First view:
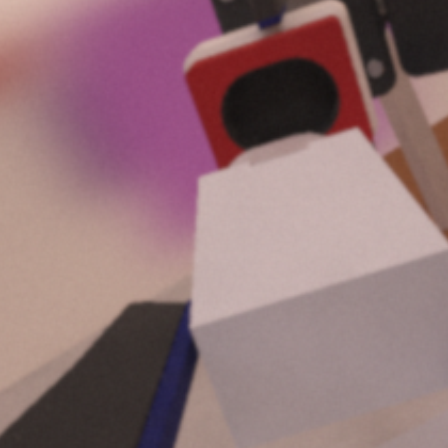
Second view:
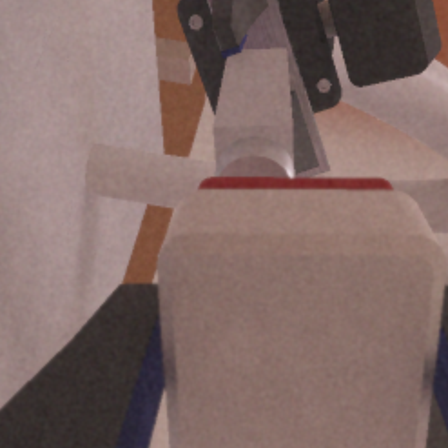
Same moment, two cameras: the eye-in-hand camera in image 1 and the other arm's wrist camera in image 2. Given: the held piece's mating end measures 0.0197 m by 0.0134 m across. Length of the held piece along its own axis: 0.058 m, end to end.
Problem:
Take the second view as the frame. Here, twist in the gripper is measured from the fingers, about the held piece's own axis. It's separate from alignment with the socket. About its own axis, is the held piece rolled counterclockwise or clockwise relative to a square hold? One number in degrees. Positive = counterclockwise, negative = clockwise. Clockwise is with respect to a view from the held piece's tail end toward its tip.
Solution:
17
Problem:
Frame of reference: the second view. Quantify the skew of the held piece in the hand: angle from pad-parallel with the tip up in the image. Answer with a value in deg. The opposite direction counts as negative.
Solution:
-7
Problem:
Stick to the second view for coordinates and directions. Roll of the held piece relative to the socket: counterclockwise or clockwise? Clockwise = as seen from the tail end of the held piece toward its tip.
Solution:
clockwise
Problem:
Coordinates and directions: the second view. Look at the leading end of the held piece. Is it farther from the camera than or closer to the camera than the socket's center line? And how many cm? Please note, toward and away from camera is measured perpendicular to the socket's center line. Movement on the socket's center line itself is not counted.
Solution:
0.0 cm
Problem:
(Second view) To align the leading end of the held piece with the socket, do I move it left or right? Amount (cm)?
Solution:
0.6 cm right
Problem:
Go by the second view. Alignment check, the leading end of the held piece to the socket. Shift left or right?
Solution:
right
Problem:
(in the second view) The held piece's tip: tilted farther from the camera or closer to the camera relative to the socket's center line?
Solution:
farther
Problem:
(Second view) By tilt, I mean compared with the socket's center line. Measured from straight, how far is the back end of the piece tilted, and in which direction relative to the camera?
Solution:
7°, toward the camera
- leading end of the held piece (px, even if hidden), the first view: (287, 182)
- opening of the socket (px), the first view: (280, 107)
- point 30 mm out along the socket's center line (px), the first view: (271, 149)
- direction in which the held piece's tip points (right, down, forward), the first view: [-0.09, -0.39, 0.92]
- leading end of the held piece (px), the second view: (255, 209)
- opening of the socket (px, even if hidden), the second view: (293, 290)
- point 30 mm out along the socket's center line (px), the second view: (289, 211)
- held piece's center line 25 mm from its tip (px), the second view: (257, 153)
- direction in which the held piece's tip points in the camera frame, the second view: [0.00, 0.52, -0.85]
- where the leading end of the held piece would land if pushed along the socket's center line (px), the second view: (248, 286)
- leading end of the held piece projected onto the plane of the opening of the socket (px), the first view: (292, 136)
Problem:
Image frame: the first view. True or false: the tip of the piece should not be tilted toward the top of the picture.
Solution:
False
